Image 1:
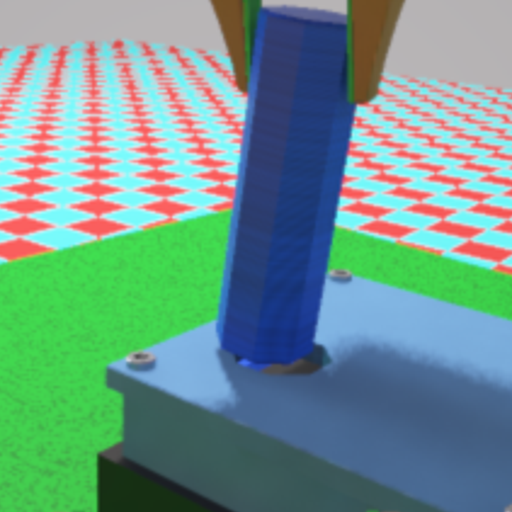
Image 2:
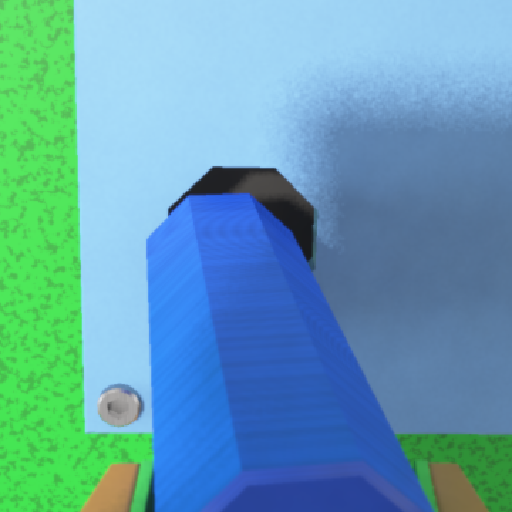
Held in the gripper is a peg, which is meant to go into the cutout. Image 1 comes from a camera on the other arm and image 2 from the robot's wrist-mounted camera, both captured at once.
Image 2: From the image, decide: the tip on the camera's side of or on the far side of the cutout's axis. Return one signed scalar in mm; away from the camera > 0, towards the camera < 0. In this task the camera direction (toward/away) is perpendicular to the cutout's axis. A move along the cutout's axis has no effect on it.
+2.8
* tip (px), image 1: [263, 343]
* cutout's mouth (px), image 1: [281, 353]
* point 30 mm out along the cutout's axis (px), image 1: [290, 229]
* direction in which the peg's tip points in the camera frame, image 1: [-0.13, 0.92, 0.37]
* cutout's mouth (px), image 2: [242, 239]
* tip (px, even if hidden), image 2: [219, 262]
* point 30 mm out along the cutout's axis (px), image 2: [244, 317]
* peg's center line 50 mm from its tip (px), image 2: [262, 432]
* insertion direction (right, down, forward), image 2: [-0.05, -0.27, 0.96]
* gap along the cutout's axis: 2.5 mm
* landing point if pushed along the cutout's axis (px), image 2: [220, 256]
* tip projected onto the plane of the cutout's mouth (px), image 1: [262, 353]
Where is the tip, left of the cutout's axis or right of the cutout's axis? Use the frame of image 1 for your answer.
left
